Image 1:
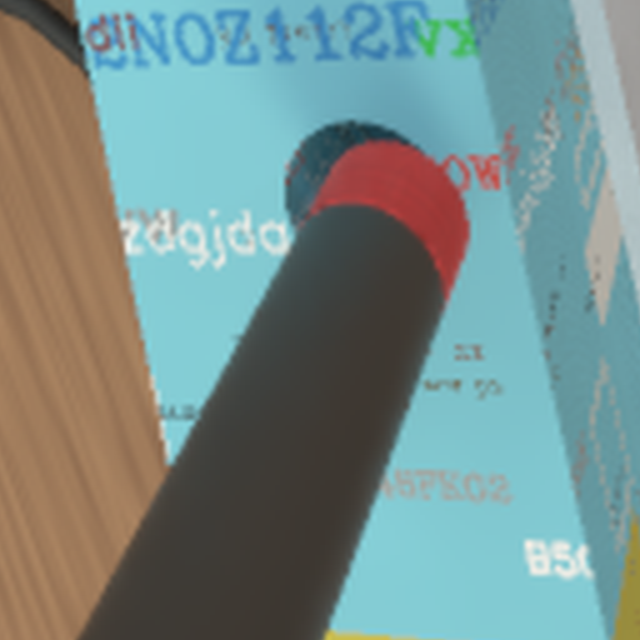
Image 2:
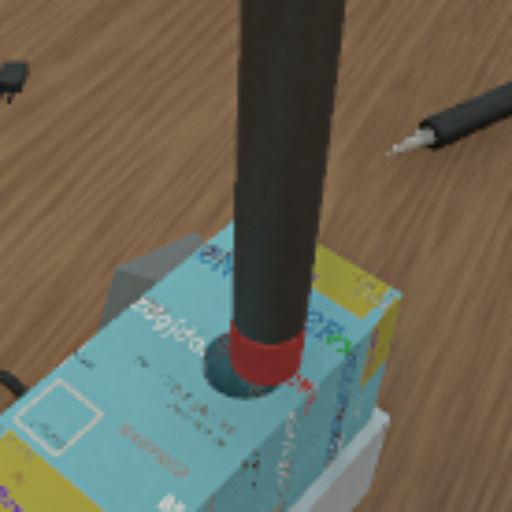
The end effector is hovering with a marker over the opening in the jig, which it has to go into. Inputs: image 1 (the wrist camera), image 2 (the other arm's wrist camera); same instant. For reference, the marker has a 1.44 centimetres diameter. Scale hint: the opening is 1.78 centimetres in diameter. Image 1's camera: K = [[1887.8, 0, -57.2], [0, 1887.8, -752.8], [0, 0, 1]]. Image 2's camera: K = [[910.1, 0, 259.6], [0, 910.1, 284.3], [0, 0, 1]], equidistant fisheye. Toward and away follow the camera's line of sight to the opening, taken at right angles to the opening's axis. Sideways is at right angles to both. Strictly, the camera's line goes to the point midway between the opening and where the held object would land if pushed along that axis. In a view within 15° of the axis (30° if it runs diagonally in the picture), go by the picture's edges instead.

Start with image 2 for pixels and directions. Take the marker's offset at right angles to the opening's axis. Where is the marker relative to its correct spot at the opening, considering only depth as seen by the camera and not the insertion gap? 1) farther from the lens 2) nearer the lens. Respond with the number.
2
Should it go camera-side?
No.
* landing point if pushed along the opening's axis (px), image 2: (265, 369)
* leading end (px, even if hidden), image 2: (265, 359)
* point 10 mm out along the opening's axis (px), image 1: (346, 256)
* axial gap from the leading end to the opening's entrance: 4 mm
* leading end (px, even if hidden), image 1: (398, 209)
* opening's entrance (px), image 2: (244, 363)
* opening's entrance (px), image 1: (369, 209)
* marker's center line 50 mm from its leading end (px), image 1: (260, 514)
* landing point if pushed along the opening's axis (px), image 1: (405, 193)
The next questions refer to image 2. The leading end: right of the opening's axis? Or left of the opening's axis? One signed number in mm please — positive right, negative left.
4
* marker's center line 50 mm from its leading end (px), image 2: (280, 173)
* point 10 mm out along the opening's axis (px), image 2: (246, 333)
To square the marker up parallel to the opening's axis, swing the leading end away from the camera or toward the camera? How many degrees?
0°
